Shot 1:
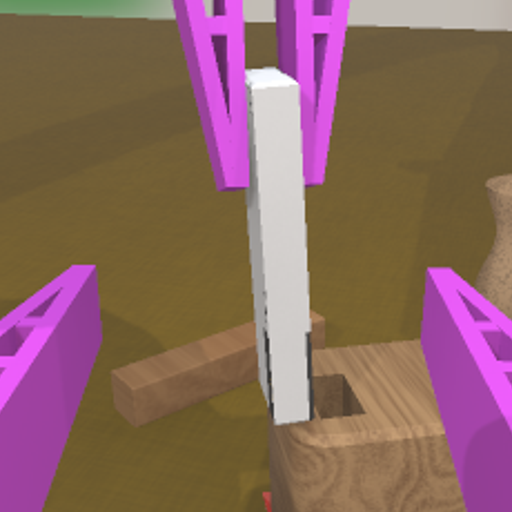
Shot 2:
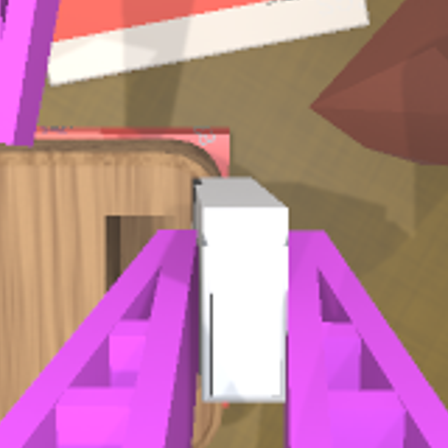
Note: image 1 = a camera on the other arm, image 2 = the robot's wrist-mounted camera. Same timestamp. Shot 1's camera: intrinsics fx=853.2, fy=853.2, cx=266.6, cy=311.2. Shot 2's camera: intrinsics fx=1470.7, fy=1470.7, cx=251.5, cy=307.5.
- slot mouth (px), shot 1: (332, 395)
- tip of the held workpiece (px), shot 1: (286, 402)
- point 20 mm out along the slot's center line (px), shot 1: (331, 307)
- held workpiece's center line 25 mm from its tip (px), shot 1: (279, 288)
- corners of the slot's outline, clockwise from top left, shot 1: (301, 377), (342, 373), (366, 414), (320, 419)
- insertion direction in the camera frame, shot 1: [0.03, 0.93, 0.36]
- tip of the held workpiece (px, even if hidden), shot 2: (221, 243)
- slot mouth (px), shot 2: (140, 286)
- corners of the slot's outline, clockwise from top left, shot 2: (104, 214), (175, 215), (175, 355), (106, 355)
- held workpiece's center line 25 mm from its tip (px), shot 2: (228, 262)
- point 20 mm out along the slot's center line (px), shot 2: (131, 310)
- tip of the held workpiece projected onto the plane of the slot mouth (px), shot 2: (221, 241)
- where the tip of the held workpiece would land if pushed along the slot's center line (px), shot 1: (286, 414)

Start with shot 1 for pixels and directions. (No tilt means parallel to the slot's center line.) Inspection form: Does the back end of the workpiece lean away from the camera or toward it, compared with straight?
The back end leans 2° toward the camera.

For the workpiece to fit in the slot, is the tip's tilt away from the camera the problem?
Yes

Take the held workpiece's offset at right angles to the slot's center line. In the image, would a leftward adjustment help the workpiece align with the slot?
No

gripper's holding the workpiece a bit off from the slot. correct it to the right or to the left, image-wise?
to the right

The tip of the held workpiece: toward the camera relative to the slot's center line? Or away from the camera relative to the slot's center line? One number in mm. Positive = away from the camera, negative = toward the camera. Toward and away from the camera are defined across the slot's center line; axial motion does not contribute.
-8

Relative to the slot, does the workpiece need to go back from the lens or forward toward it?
Back from the lens, 8 mm.

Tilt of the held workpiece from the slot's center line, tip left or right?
right

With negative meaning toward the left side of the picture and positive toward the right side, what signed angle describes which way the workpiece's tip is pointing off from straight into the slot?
+2°

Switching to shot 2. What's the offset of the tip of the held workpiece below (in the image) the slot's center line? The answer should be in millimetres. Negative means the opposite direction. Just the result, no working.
-6

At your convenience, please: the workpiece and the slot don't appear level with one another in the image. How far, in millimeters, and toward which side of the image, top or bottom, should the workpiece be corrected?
Toward the bottom, 6 mm
